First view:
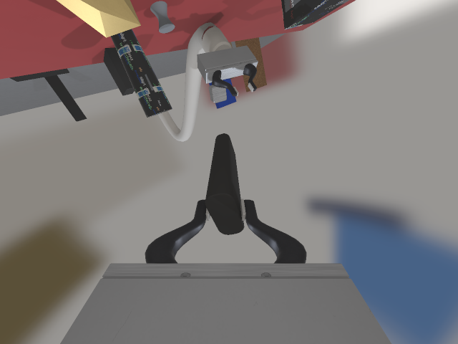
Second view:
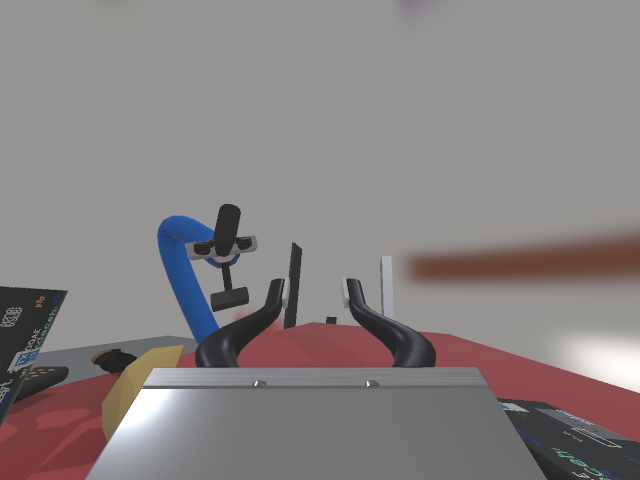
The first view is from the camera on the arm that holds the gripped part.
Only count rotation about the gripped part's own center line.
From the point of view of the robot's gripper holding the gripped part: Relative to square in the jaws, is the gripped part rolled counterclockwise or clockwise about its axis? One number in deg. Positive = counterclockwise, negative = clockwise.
17.7
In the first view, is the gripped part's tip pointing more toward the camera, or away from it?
Away
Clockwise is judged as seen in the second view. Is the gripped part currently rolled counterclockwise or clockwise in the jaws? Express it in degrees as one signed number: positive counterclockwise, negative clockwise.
-17.7
